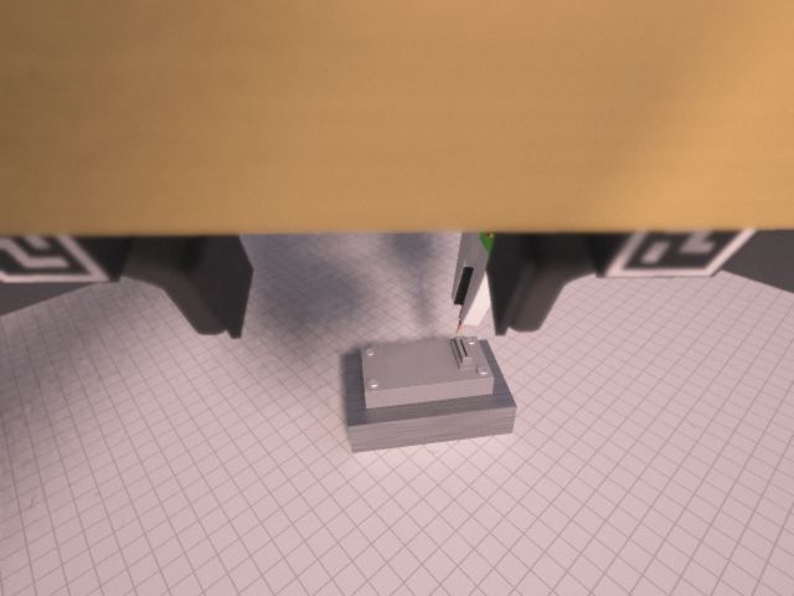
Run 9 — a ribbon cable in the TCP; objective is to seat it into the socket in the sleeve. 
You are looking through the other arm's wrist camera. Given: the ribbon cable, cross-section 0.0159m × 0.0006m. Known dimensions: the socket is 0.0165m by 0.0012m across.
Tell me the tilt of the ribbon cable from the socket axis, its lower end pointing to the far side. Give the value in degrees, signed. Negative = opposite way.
-2
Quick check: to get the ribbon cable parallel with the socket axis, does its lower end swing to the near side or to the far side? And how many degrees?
2° to the far side
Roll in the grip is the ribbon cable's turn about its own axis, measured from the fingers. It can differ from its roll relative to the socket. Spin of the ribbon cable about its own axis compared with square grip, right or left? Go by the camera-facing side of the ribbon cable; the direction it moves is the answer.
Left
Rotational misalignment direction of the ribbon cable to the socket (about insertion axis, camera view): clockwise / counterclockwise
clockwise
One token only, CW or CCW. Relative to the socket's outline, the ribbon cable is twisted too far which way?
CW
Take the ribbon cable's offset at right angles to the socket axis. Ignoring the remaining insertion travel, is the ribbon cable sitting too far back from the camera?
Yes.
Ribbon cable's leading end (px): (459, 329)
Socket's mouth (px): (463, 346)
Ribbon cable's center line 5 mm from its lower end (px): (461, 322)
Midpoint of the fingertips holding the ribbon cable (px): (464, 311)
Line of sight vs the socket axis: 49°
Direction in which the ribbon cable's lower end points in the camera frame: [-0.12, 0.82, 0.56]
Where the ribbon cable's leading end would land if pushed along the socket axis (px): (459, 337)
